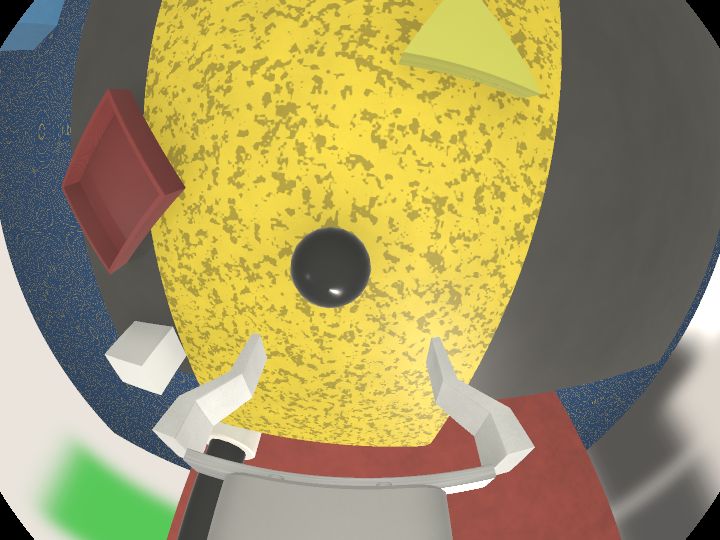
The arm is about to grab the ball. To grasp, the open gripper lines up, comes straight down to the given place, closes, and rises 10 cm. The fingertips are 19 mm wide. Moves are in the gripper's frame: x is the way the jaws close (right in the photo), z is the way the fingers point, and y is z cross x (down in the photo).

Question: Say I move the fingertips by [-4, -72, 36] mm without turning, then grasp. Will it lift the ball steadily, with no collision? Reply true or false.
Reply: false
